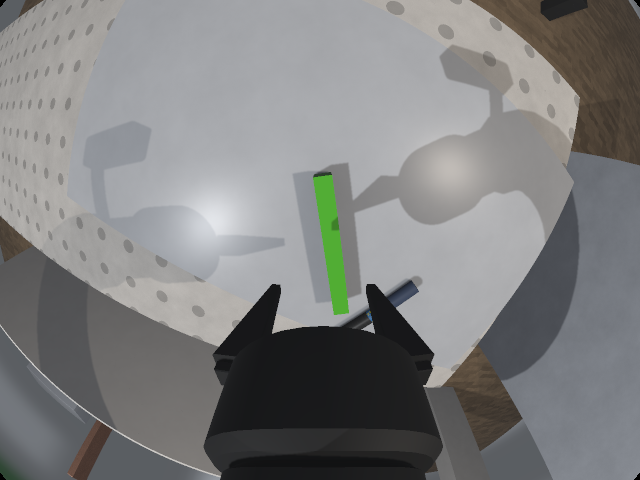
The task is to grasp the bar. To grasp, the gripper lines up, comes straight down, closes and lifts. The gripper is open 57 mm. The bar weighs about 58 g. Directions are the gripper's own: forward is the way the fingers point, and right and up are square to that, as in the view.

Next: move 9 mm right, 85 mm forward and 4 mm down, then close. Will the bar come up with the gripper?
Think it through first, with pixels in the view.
Open fingertips: (303, 245) and (360, 245)
Their height above the table: 11 mm
Way in: clear.
The fingers overlap it by 16 mm from their tips.
Width at the pads: 17 mm
Once gripped, the pads press on it about 5° from head-on.
Weight: about 58 g
Center of mass: (332, 247), 1 mm horizontally from the middle of where it's gripped
The pads can hold that.
Answer: Yes

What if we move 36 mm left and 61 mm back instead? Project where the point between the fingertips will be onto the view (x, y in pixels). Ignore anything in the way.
(248, 354)

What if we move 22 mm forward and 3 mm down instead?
(323, 275)
